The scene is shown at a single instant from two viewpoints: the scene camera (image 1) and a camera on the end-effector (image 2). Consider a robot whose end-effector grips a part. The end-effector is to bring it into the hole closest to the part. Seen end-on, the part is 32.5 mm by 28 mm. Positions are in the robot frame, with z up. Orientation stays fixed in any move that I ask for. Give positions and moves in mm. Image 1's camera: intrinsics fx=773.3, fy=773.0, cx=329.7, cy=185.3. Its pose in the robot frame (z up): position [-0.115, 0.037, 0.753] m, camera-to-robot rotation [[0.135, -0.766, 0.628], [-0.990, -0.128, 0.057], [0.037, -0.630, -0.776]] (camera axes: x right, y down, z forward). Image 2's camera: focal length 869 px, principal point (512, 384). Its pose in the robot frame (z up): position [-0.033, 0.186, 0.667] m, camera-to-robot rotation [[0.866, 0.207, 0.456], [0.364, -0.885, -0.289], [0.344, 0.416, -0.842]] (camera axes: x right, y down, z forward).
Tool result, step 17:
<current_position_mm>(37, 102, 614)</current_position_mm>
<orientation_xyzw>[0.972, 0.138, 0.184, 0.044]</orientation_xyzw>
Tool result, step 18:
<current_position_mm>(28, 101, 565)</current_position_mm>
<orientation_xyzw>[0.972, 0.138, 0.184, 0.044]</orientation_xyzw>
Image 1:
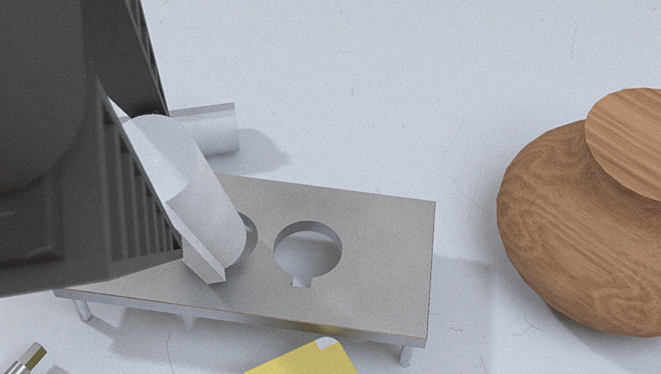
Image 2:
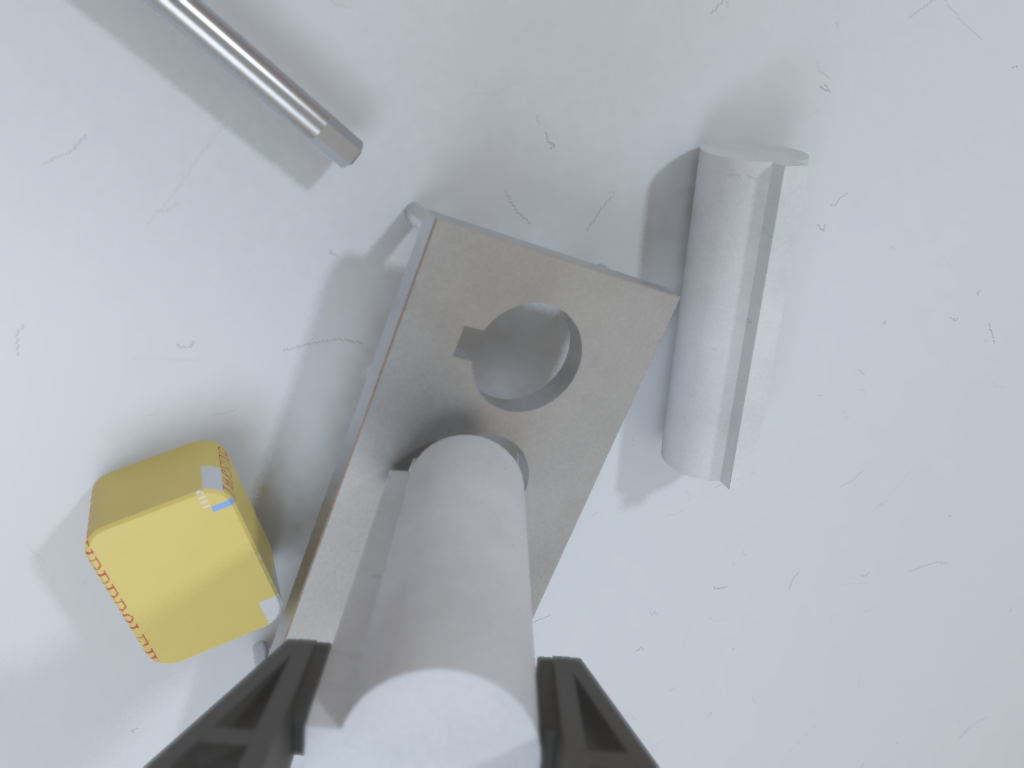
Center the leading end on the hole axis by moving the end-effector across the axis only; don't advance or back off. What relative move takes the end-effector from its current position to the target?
(7, -3, 0)
